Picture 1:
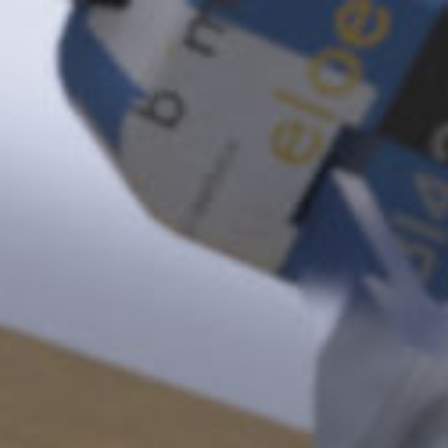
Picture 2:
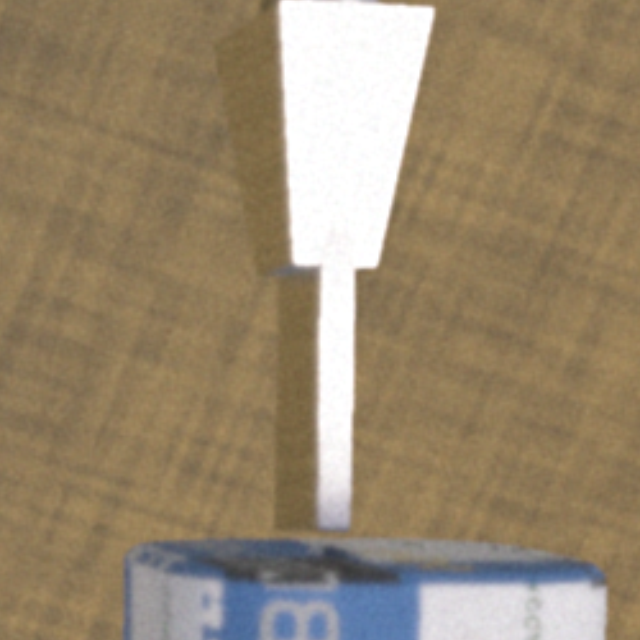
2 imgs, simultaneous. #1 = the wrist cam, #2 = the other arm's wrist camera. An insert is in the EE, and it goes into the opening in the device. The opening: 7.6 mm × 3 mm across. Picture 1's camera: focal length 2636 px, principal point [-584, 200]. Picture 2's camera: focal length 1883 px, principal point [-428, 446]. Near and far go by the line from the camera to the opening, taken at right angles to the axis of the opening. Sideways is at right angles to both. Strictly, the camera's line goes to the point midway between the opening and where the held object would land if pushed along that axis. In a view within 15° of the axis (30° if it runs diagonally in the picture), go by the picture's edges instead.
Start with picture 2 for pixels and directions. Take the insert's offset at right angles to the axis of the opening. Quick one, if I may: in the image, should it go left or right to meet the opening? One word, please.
right

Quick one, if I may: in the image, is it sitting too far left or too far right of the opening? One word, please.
left

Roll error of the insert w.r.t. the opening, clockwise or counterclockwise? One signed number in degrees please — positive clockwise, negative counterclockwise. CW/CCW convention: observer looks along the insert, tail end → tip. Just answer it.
-3.8

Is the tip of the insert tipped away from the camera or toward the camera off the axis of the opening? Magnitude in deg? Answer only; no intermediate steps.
toward, 6.3 degrees

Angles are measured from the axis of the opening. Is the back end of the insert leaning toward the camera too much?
No

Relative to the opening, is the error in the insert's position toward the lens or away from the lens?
Away from the lens

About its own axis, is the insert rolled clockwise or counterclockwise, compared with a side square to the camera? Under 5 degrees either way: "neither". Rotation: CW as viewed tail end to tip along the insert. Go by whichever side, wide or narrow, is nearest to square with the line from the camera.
counterclockwise

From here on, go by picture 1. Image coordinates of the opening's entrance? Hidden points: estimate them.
[334, 181]

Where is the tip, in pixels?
[322, 217]

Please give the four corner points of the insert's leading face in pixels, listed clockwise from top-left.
[330, 166], [360, 178], [313, 266], [283, 255]

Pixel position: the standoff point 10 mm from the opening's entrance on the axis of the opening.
[382, 230]

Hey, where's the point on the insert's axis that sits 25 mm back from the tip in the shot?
[410, 390]

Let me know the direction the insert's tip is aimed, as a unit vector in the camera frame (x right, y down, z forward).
[0.12, -0.38, 0.92]

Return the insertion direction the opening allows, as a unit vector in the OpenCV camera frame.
[0.04, -0.30, 0.95]

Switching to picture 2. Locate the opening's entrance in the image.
[324, 550]

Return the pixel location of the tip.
[310, 531]

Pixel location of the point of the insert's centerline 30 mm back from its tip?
[317, 87]

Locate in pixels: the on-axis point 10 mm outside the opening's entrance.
[326, 397]

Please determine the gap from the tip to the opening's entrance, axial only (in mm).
1.0 mm

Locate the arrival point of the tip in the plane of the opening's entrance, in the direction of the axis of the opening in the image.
[310, 546]

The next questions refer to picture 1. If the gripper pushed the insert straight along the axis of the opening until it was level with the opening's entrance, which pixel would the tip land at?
[317, 212]
